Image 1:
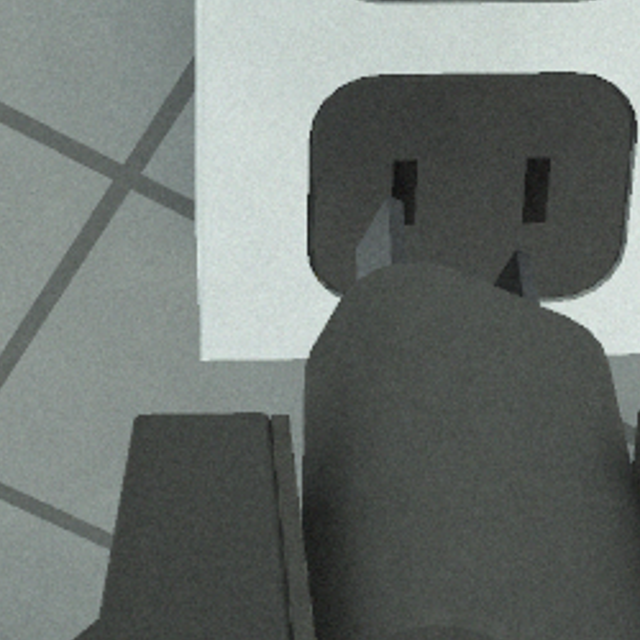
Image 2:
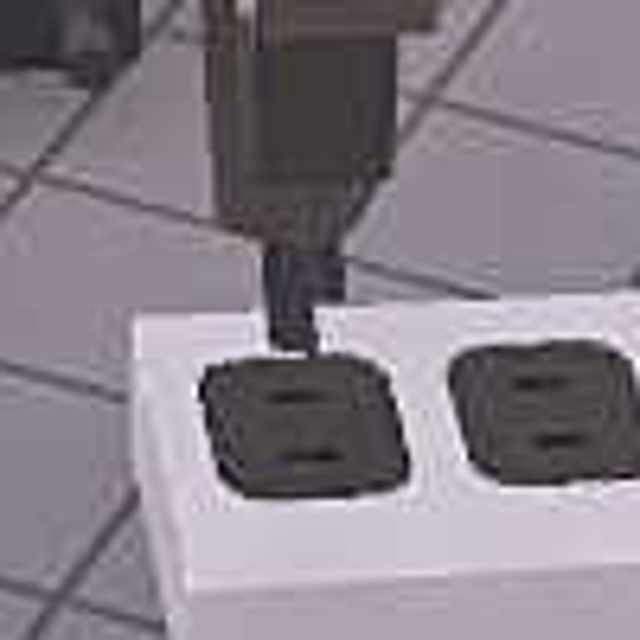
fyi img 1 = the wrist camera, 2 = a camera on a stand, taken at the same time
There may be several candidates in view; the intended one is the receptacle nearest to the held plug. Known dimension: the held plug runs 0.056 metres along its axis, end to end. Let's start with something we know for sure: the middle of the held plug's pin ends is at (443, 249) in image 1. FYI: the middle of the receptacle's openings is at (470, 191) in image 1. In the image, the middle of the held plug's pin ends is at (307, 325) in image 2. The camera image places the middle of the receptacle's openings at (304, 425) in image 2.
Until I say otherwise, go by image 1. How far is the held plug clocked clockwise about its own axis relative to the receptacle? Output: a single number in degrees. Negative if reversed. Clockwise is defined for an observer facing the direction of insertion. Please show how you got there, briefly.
Across its tip, its midline runs from (371, 220) to (513, 279)
Matched to the receptacle, that would run from (363, 247) to (523, 252)
So it's rolled about 24° clockwise
Answer: 24

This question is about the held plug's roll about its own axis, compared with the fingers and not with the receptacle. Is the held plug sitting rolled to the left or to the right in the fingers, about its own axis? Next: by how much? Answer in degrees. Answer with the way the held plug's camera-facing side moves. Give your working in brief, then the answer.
Across its tip, its midline runs from (371, 220) to (513, 279)
Square in the fingers, that would run from (363, 247) to (523, 252)
So it's rolled about 24° to the right
Answer: right, 24 degrees

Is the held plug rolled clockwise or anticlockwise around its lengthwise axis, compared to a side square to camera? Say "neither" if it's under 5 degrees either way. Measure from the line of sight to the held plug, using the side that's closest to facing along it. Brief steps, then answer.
Across its tip, its midline runs from (371, 220) to (513, 279)
Square to the camera, that would run from (363, 256) to (523, 243)
So it's rolled about 32° clockwise
Answer: clockwise

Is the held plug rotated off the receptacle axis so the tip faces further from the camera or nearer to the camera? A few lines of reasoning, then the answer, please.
Tip at (443, 249)
30 mm back along its center line: (465, 475)
If it were straight, that would be at (502, 456)
The difference has a component of 10.2 px further from the camera
At about 11.0 px/mm, that's 10.2 / 11.0 = 0.9 mm
Its back end leans asin(0.9 / 30) = 2° that way, so its tip points nearer to the camera
Answer: nearer

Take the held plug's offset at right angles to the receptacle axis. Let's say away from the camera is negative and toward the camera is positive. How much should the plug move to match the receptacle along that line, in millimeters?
-2.1 mm

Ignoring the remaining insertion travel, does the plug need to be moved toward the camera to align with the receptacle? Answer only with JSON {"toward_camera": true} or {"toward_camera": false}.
{"toward_camera": false}

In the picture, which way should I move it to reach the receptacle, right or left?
right

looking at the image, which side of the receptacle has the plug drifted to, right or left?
left
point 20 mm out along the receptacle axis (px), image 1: (508, 304)
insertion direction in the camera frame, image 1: [-0.02, -0.38, 0.92]
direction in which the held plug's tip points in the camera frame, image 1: [0.07, -0.44, 0.90]
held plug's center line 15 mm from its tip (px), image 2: (300, 217)
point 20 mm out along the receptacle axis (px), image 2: (307, 292)
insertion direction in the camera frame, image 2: [-0.08, 0.68, 0.73]
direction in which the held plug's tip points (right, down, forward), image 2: [0.00, 0.74, 0.68]
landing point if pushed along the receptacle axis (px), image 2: (305, 404)
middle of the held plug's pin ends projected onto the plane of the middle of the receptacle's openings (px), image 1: (424, 185)

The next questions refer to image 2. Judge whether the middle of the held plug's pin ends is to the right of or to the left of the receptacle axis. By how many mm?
0.0 mm
